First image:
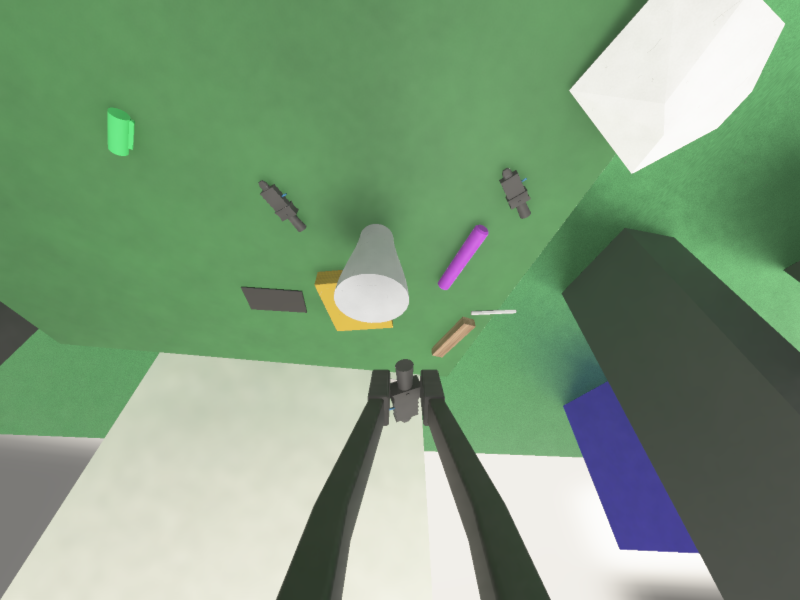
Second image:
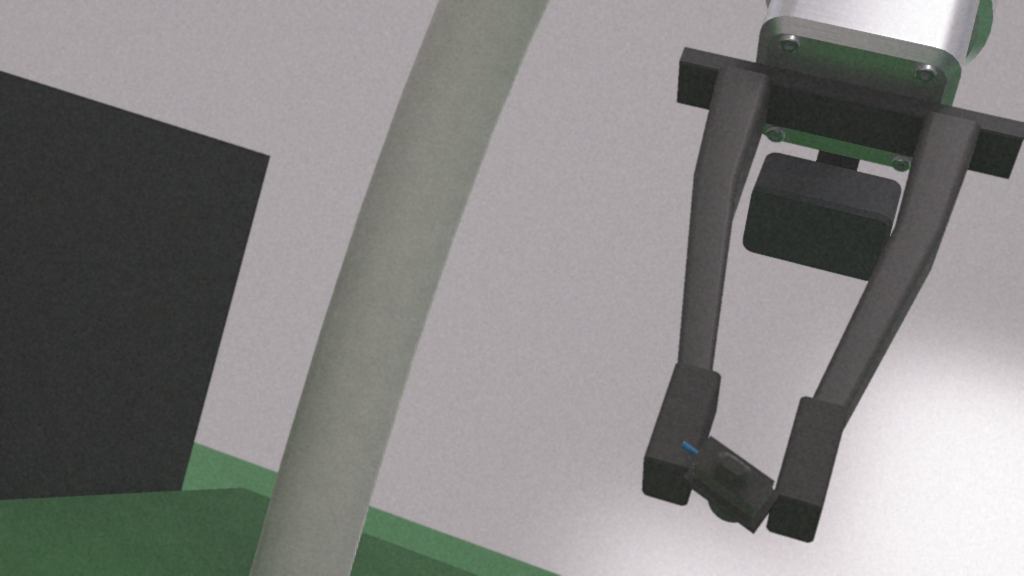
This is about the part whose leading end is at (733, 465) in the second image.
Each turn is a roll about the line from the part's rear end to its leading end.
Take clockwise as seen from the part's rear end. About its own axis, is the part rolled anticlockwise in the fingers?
yes

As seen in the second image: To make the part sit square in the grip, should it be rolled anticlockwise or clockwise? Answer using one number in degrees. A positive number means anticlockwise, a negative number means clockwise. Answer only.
20

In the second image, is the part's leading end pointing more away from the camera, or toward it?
toward

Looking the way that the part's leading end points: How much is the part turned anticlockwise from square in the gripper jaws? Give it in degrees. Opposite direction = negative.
20

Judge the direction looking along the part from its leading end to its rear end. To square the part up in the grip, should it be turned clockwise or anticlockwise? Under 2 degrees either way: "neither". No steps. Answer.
anticlockwise
